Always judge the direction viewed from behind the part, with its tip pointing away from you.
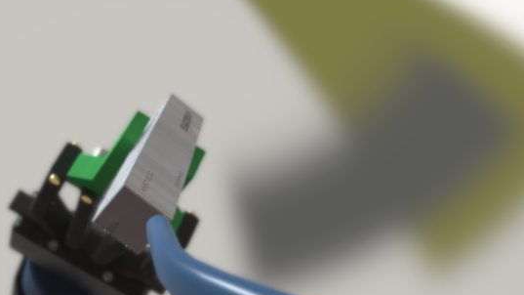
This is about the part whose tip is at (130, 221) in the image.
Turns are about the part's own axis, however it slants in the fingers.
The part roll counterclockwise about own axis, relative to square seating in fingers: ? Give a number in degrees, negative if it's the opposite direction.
+7
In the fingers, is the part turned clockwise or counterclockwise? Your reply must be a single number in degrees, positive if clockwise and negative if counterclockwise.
-7
